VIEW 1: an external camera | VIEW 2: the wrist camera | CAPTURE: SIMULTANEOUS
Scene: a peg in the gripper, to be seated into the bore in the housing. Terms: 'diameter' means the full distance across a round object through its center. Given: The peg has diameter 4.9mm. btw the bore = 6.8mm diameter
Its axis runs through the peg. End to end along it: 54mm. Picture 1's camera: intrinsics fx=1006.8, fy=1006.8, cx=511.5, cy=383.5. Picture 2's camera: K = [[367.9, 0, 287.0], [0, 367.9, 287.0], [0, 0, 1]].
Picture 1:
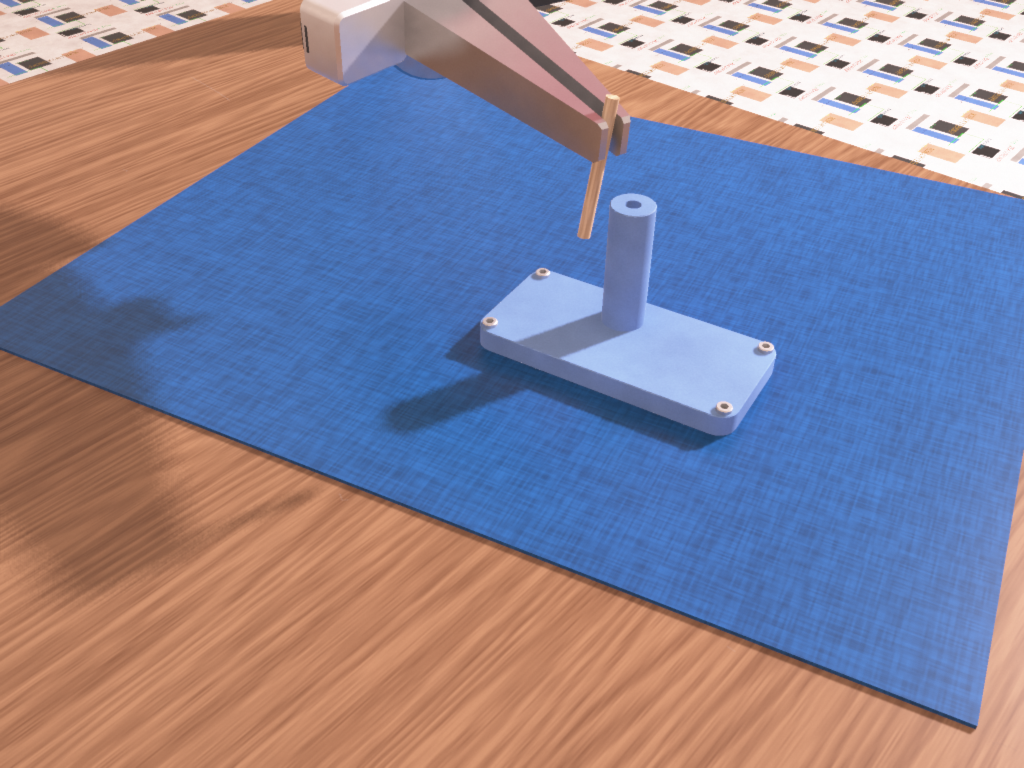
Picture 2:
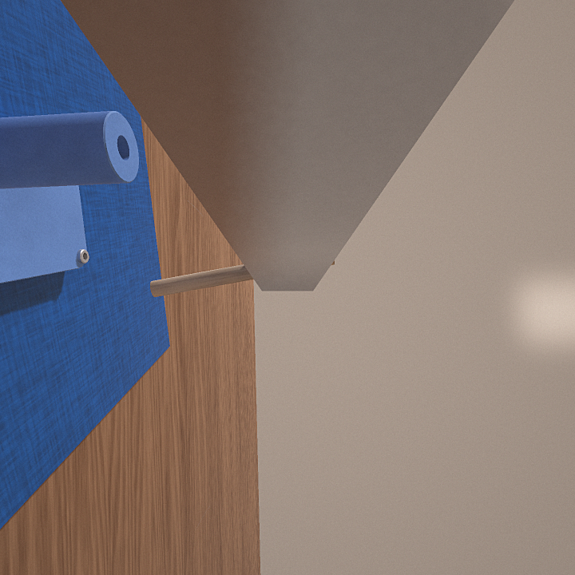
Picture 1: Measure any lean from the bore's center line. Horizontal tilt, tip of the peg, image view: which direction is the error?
Left

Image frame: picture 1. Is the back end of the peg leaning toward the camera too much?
No

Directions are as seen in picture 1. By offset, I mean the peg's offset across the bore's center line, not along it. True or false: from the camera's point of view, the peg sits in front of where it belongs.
True

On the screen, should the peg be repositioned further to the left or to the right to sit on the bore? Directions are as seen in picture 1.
It should be repositioned further to the right.

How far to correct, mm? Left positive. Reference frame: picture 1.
-18.6 mm
